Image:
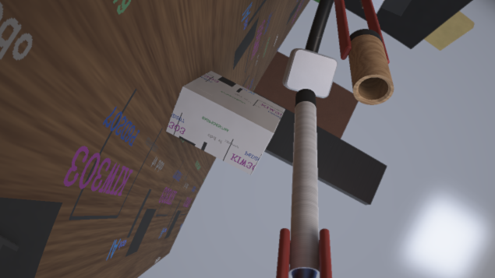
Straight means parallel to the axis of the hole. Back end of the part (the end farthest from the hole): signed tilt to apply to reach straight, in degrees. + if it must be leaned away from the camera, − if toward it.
5°
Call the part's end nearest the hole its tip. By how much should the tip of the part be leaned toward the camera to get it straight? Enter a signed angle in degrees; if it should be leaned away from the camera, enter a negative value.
5°
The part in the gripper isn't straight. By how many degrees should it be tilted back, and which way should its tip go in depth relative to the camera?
5°, tip toward the camera
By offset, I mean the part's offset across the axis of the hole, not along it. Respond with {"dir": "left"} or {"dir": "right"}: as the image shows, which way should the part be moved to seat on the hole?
{"dir": "right"}
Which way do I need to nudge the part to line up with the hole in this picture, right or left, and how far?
Right, 35.4 mm
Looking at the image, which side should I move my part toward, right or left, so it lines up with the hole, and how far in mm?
Right, 35.4 mm
